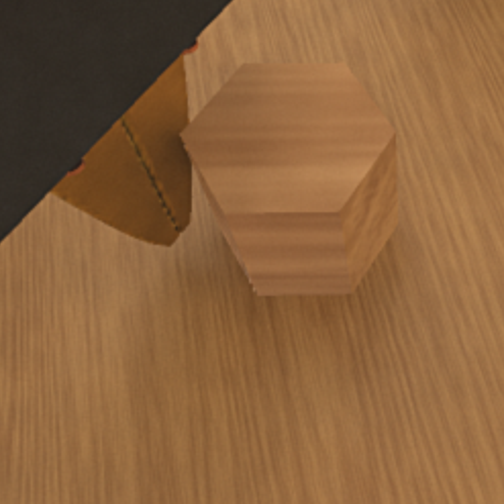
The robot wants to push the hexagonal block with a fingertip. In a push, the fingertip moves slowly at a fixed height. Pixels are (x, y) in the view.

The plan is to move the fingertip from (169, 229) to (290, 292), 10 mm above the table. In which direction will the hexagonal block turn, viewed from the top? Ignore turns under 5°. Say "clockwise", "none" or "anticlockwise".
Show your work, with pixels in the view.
In the view, it goes mostly right.
The center of mass is at (299, 183). Projected to the push's height, it's at (304, 205).
The push's line passes below the center of mass.
Pushing right, below the center of mass, turns it counterclockwise.
Answer: anticlockwise
